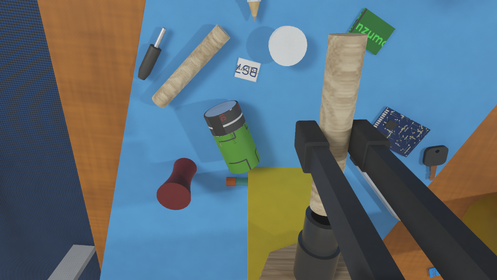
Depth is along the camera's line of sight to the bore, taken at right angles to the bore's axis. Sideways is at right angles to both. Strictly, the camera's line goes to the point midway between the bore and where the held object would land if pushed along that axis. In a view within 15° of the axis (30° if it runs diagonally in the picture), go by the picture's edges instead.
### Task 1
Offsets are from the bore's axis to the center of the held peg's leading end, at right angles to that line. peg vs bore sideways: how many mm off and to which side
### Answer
1 mm, left
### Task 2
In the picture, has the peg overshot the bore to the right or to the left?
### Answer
It has overshot to the left.
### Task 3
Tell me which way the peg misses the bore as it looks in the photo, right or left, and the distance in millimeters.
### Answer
Left, 1 millimeter
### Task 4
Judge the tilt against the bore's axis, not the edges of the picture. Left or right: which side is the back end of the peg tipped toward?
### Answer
Left
